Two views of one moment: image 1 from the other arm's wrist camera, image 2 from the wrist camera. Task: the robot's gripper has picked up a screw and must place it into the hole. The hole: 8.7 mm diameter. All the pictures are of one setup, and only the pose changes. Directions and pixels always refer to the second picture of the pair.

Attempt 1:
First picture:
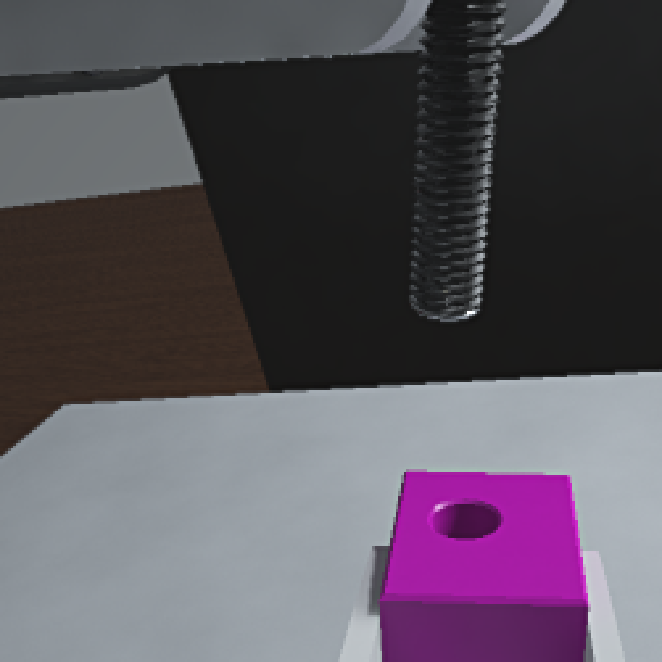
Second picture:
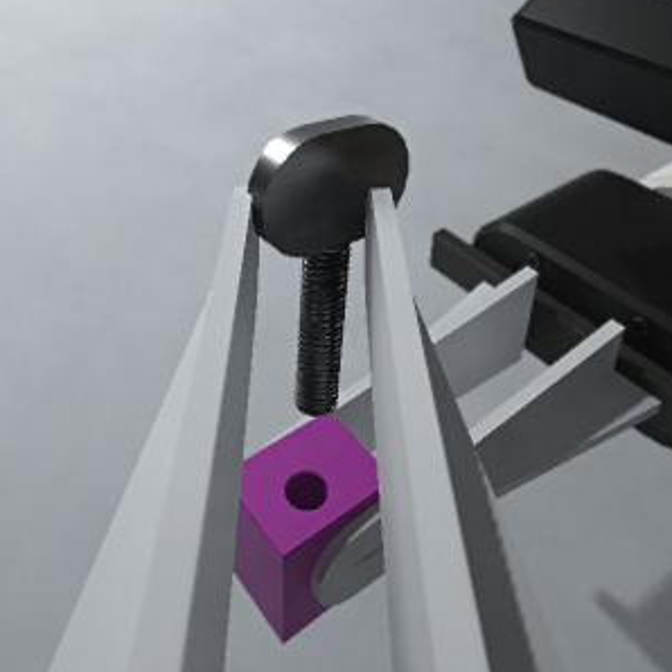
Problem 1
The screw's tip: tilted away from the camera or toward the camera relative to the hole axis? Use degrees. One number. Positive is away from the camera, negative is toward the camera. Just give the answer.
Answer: -7
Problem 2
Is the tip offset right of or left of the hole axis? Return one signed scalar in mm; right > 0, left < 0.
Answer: +1.2

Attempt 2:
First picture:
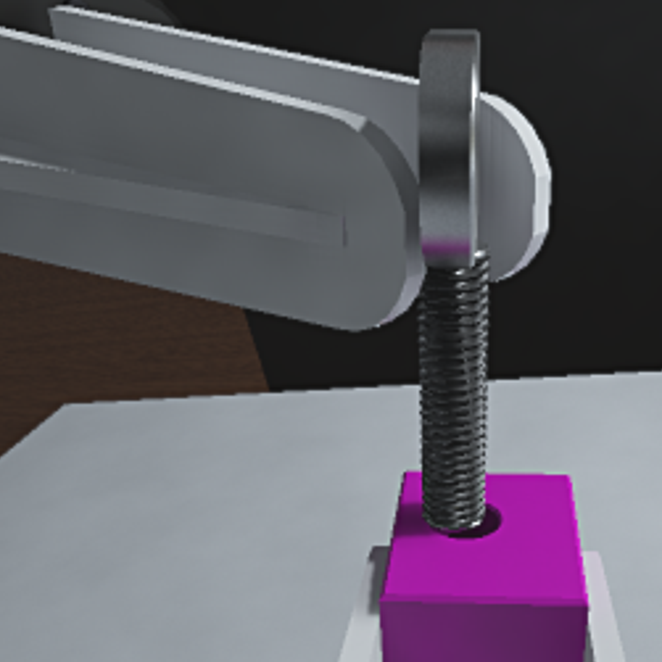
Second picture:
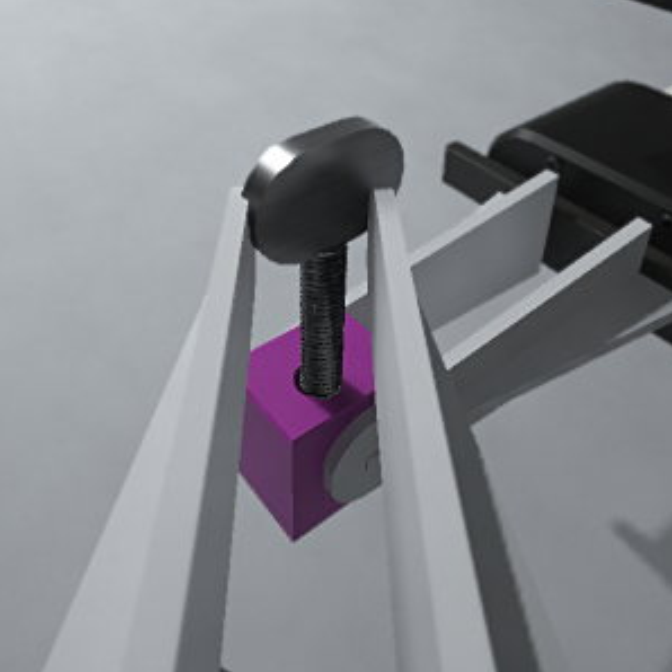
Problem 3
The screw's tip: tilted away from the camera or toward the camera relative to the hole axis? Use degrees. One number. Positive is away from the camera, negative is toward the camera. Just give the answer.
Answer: 0
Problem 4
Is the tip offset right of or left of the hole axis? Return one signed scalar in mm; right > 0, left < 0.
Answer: +0.7

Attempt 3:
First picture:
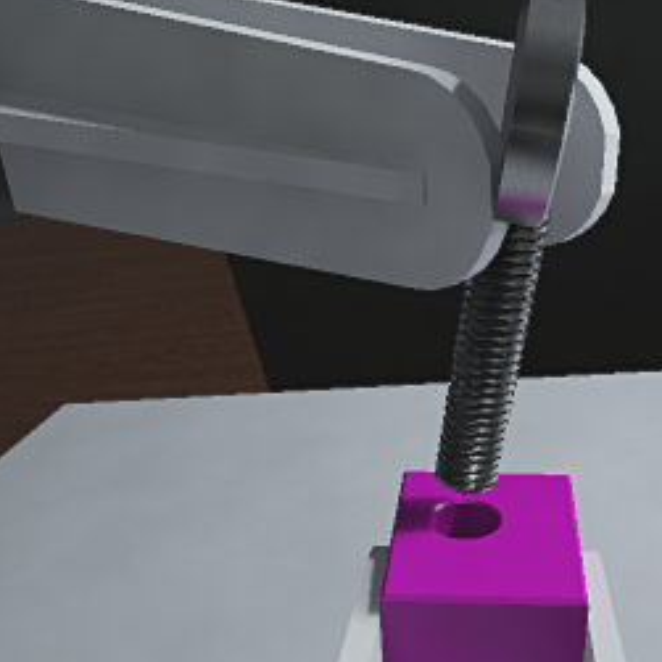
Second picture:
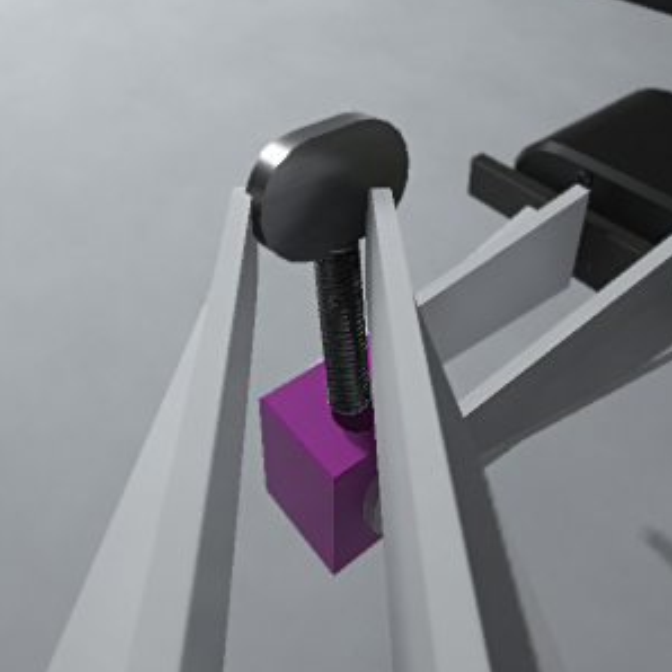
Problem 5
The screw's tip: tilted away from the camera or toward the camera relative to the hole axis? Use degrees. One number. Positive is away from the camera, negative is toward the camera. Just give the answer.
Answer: -7
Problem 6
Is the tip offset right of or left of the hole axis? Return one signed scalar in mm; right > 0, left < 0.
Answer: -1.3

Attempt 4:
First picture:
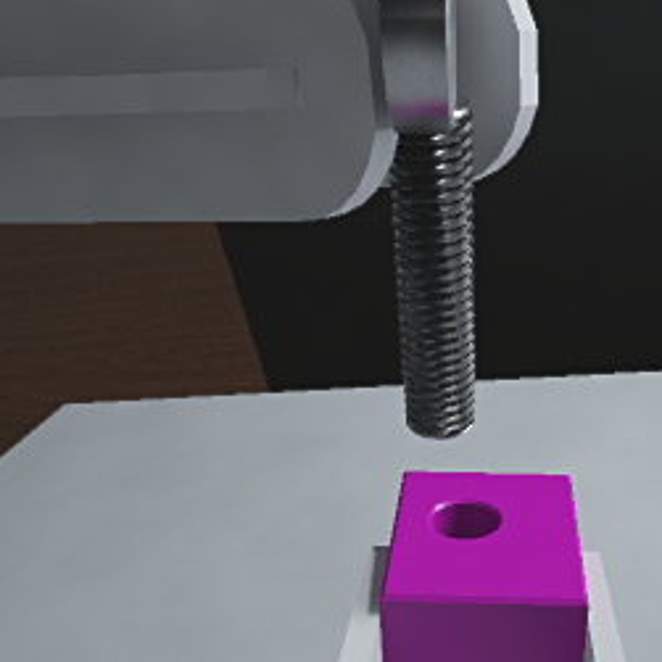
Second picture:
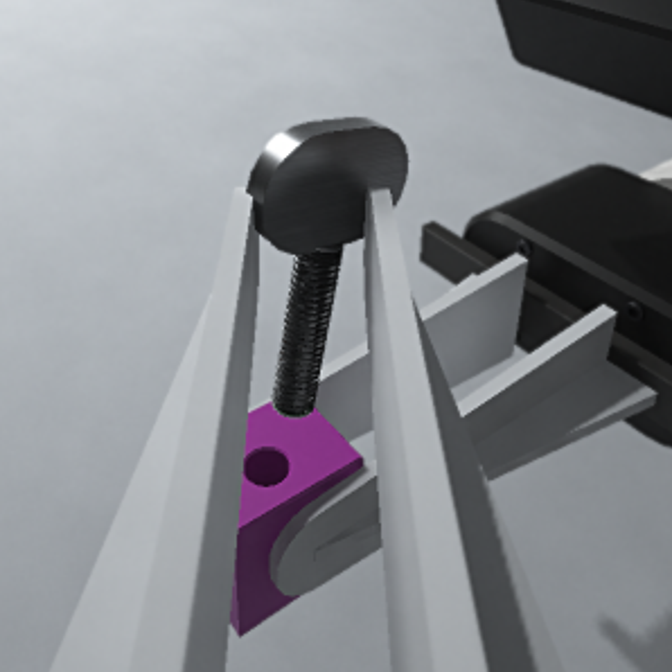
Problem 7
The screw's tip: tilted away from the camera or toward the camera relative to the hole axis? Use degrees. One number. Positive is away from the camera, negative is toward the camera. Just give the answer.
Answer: -4
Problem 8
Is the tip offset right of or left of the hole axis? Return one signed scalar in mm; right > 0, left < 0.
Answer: +4.8

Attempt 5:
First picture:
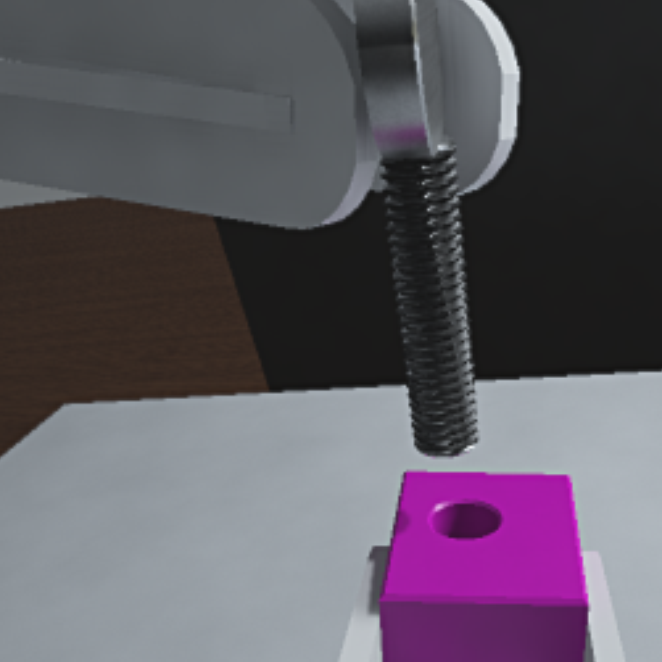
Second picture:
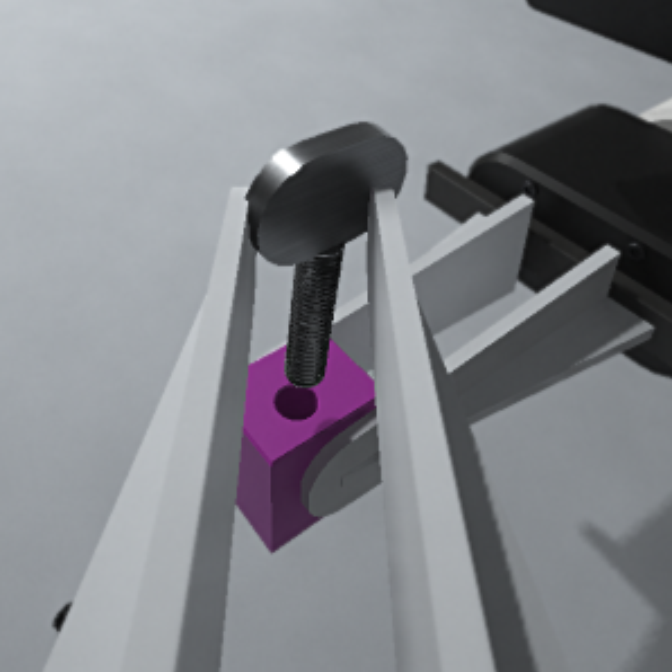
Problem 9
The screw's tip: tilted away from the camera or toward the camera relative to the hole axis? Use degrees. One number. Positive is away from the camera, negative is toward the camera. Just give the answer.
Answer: +3
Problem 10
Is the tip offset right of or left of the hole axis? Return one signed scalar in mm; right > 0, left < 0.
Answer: +1.3

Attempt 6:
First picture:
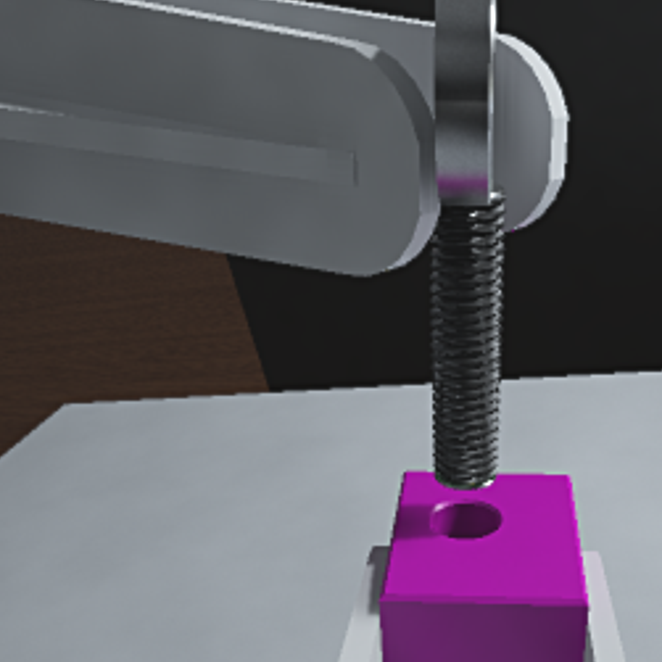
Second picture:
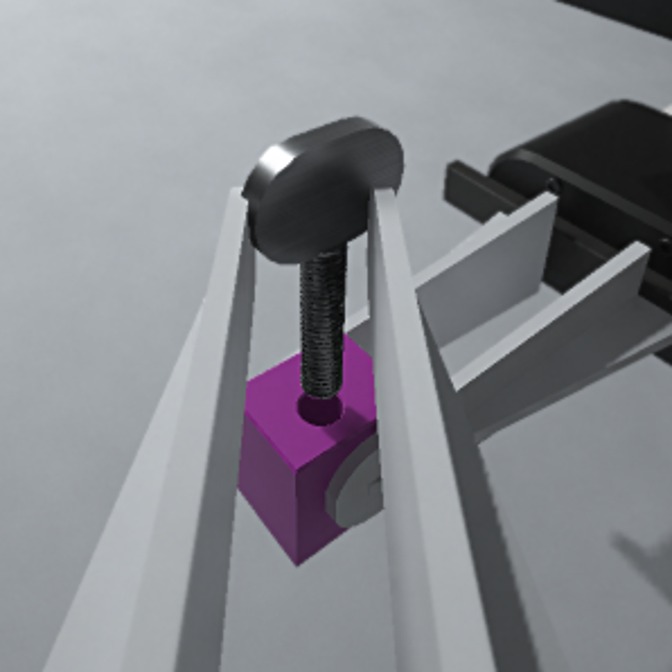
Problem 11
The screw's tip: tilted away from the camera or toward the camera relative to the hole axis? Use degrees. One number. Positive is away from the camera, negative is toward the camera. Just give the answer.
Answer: 0
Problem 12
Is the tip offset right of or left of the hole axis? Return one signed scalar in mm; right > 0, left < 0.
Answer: 0.0
